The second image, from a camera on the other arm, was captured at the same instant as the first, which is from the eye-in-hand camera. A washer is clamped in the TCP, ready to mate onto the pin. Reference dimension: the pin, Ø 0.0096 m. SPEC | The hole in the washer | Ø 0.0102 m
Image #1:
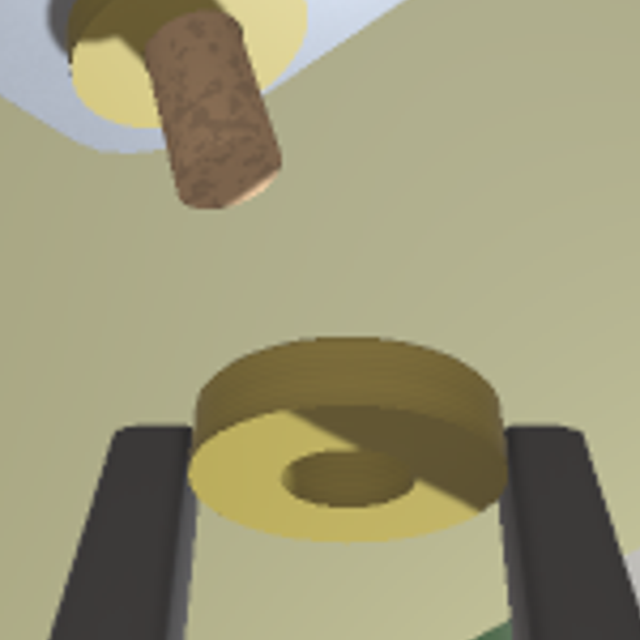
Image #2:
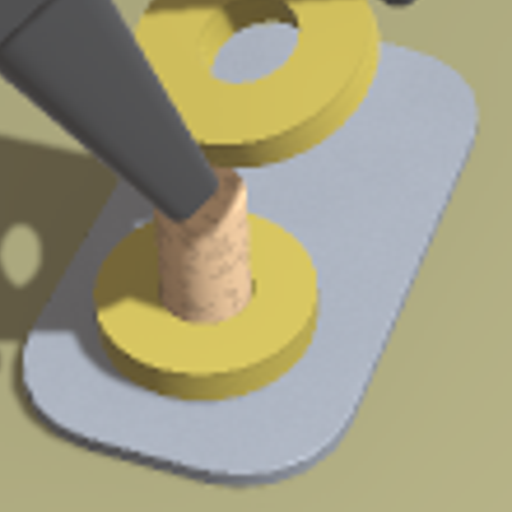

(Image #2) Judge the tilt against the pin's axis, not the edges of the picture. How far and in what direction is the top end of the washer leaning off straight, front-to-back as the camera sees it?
12° toward the camera

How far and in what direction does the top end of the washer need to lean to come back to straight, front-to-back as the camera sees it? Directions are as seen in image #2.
12° away from the camera

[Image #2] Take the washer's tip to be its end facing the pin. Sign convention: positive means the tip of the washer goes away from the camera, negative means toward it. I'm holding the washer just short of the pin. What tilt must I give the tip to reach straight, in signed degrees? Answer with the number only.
-12

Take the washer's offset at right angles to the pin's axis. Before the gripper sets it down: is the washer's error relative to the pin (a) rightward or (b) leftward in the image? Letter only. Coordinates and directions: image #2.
a

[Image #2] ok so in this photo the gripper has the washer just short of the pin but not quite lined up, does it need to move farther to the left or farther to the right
farther to the left

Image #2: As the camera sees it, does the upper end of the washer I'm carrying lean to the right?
No

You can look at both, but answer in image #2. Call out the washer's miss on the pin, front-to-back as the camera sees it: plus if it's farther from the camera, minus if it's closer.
-2 mm

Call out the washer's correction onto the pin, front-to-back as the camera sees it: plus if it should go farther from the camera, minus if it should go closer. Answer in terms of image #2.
+2 mm

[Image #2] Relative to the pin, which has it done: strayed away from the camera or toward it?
toward
